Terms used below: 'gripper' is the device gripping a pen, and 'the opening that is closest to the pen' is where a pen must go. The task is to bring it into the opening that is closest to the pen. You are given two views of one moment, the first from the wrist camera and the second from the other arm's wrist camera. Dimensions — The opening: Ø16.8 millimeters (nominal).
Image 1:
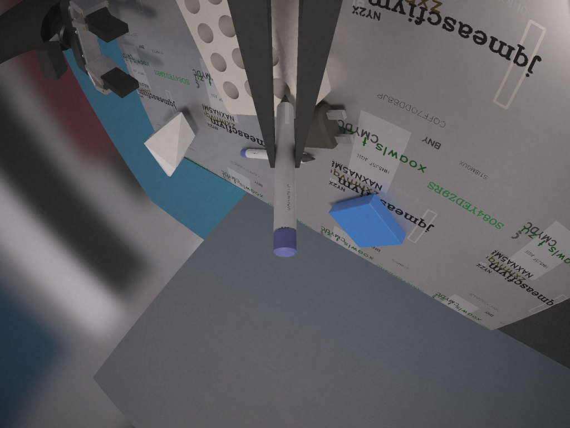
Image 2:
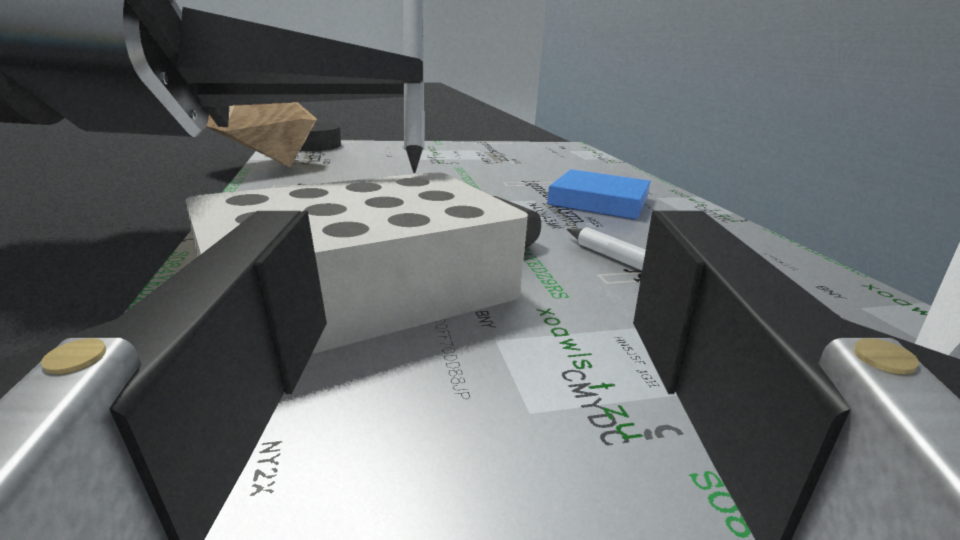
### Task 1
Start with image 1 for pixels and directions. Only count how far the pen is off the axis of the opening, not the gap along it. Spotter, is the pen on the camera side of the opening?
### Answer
Yes
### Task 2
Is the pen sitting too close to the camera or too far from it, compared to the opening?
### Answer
Too close
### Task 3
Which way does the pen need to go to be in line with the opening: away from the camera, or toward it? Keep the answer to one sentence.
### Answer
It needs to go away from the camera.
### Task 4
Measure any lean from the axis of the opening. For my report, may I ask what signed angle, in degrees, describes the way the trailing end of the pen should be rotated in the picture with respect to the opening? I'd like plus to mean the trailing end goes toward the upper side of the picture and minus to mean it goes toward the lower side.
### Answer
+28°
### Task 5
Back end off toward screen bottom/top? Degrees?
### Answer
Toward screen bottom, 28°
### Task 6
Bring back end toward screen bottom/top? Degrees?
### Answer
Toward screen top, 28°
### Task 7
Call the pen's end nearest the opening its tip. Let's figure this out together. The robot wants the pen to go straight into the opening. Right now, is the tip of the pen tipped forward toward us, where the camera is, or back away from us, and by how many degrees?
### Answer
Back away from us, 21 degrees.
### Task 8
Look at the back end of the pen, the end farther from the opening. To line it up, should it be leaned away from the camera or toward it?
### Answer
Away
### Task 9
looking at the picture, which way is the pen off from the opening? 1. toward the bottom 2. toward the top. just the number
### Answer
1
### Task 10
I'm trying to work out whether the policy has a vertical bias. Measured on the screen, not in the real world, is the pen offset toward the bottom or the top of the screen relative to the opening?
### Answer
Bottom
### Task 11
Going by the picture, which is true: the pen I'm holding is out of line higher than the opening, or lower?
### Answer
lower
